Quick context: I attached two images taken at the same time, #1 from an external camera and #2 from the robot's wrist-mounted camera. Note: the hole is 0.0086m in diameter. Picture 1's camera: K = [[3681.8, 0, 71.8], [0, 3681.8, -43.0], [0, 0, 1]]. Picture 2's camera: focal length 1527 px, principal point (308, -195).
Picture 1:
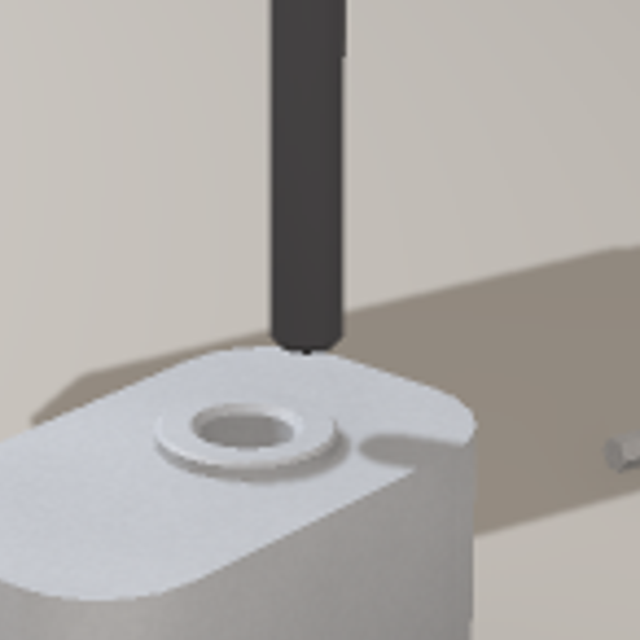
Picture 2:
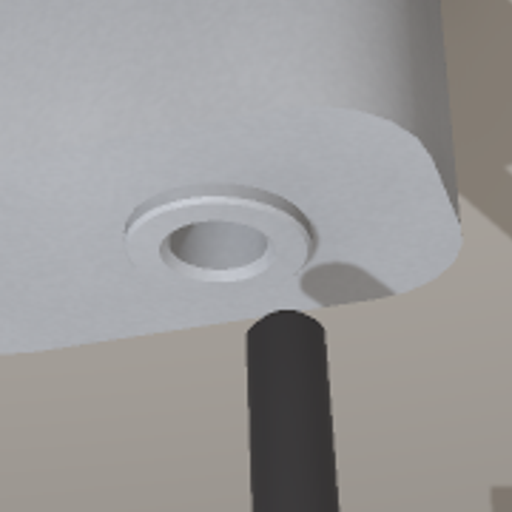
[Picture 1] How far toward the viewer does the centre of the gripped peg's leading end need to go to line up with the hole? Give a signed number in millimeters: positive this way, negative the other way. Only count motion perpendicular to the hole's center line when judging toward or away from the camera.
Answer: 2.6
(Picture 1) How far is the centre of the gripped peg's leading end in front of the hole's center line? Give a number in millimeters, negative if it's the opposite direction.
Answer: -2.6
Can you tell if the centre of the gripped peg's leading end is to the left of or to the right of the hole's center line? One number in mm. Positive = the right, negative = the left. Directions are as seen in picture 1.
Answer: 5.3
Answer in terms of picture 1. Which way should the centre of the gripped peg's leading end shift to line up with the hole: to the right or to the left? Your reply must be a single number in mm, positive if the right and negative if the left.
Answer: -5.3
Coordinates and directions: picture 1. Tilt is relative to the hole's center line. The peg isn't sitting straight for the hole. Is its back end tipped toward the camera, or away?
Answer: Away
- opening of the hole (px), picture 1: (246, 425)
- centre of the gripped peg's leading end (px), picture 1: (306, 346)
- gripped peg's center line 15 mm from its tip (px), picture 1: (306, 182)
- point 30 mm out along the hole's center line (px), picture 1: (246, 104)
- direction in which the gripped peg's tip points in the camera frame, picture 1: [0.01, 0.98, 0.19]
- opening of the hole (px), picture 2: (217, 252)
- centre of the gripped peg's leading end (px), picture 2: (285, 325)
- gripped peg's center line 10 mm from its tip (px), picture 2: (291, 438)
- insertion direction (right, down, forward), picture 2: [-0.01, -0.69, 0.73]
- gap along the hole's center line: 6.5 mm
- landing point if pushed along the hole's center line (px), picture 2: (285, 256)
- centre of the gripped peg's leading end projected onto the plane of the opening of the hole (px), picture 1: (306, 413)
